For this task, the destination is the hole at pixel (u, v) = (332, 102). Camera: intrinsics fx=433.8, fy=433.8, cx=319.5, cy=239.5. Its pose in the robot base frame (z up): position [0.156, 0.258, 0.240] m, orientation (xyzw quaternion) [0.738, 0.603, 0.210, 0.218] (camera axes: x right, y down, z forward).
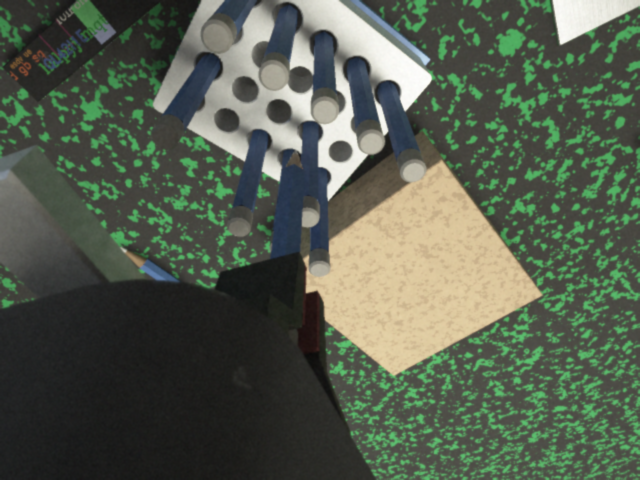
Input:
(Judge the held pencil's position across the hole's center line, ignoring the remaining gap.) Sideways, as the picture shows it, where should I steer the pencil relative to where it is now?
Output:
Further right
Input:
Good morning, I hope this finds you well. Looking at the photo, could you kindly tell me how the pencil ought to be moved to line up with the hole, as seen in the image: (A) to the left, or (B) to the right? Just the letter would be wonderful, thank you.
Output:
B
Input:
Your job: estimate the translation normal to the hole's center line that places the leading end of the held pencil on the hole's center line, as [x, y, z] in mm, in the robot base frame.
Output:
[4.8, 15.8, 0.7]
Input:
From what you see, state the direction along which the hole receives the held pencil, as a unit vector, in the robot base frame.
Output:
[-0.06, 0.06, -1.00]
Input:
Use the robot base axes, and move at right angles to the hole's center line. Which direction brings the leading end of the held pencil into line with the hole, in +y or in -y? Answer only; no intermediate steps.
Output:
+y
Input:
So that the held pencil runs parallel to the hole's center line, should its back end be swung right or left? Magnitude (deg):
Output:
0°
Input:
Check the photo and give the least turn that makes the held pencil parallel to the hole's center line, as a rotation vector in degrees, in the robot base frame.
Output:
[0, 0, 0]
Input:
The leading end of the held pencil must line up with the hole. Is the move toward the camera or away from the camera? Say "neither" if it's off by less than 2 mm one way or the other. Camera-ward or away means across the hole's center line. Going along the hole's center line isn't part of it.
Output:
neither
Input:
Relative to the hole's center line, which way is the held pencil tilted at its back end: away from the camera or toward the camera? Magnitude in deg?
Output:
0°
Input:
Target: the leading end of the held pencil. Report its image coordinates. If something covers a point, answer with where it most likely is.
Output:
[295, 150]
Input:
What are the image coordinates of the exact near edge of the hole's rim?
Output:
[333, 90]
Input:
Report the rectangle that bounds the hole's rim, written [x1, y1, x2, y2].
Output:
[319, 90, 345, 115]
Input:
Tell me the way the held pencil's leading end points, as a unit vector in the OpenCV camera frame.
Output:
[0.00, -0.63, 0.78]
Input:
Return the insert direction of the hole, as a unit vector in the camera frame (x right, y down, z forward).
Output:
[0.00, -0.63, 0.78]
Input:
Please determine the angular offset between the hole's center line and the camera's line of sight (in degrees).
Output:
22°
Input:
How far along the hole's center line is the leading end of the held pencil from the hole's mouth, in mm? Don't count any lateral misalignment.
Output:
56 mm
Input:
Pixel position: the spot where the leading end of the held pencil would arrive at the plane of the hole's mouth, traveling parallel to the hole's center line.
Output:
[300, 99]
